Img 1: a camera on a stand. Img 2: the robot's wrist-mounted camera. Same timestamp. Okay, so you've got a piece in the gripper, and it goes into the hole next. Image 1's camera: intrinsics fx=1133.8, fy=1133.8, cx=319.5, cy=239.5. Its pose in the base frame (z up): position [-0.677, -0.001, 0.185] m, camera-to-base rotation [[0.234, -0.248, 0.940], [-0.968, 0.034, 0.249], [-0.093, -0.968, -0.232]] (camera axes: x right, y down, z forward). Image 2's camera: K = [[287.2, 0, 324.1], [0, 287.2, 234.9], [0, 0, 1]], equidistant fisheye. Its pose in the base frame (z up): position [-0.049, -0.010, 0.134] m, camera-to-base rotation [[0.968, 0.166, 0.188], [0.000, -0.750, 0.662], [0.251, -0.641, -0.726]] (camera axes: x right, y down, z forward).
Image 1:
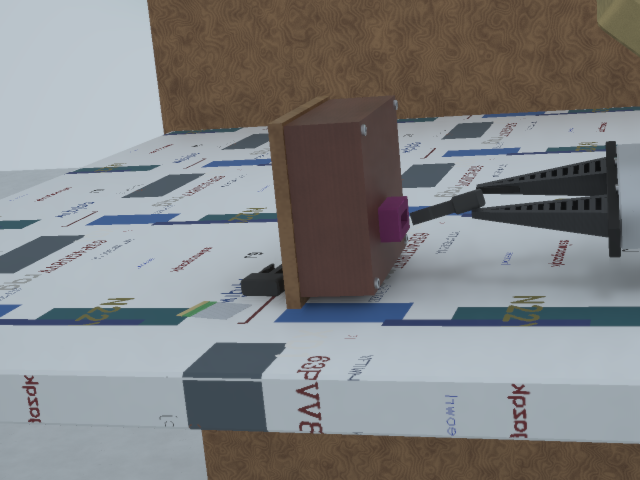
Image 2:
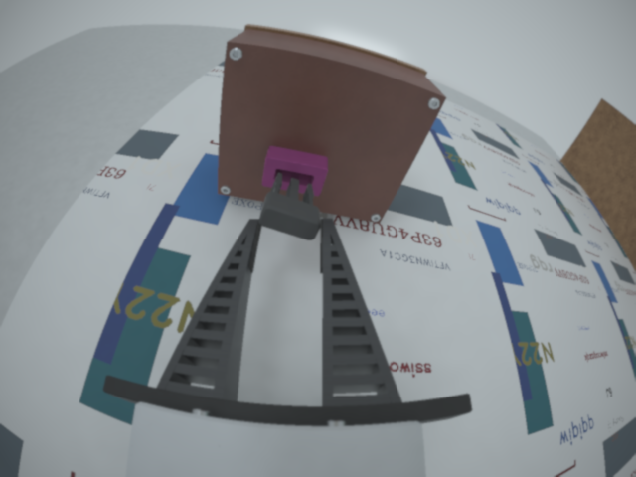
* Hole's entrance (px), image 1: (404, 218)
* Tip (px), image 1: (414, 218)
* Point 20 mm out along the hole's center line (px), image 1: (438, 217)
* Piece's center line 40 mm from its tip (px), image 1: (480, 197)
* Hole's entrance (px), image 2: (293, 177)
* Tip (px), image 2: (293, 184)
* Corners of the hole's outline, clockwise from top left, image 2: (275, 168), (314, 175), (311, 186), (273, 179)
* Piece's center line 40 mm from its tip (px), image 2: (289, 224)
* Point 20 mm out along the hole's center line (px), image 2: (290, 202)
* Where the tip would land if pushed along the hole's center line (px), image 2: (293, 177)
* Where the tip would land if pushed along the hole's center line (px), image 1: (404, 218)

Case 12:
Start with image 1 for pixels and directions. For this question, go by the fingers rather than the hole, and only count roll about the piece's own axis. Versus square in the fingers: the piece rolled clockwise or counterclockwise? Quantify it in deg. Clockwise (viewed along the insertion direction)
Clockwise, 23°

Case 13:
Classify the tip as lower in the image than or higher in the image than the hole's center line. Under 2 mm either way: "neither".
neither

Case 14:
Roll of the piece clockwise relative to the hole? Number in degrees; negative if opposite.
9

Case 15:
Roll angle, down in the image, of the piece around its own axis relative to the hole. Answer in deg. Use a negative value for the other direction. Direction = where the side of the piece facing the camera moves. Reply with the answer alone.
-9

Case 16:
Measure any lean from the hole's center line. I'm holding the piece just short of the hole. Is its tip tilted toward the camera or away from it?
Away from the camera.

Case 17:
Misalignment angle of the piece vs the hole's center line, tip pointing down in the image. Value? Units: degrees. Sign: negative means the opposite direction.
15

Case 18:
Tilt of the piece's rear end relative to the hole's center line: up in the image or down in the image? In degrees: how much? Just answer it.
Up, 15°
